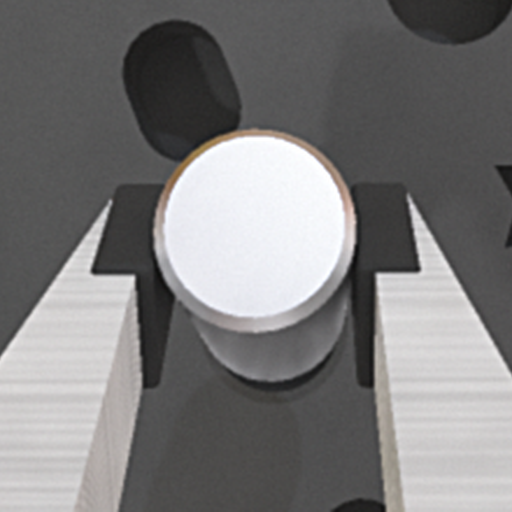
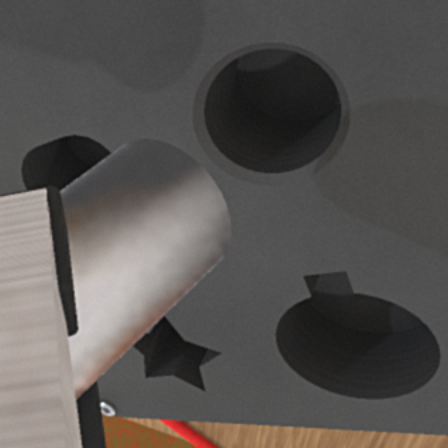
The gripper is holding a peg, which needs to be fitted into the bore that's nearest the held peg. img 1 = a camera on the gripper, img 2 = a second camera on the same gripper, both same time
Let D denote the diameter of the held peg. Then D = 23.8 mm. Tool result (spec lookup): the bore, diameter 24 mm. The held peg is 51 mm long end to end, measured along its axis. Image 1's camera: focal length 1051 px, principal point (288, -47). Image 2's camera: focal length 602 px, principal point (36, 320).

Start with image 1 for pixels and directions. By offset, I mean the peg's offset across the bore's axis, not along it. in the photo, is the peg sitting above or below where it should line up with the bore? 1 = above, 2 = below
1
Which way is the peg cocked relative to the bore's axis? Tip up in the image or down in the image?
Down
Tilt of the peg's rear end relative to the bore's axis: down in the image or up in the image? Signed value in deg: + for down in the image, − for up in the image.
-16
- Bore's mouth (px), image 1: (274, 324)
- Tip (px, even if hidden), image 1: (271, 302)
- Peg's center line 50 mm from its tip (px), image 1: (254, 224)
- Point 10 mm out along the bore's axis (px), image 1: (272, 331)
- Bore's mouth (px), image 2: (266, 119)
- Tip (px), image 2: (169, 204)
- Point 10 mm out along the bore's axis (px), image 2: (250, 147)
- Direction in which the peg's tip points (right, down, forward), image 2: [0.70, -0.59, 0.41]
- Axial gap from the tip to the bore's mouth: 29.7 mm
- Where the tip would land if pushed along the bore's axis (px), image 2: (227, 115)
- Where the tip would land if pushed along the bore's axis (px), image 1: (276, 285)
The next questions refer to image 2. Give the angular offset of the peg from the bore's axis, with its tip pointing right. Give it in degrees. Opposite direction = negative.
14
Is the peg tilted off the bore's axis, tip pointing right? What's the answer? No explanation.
Yes
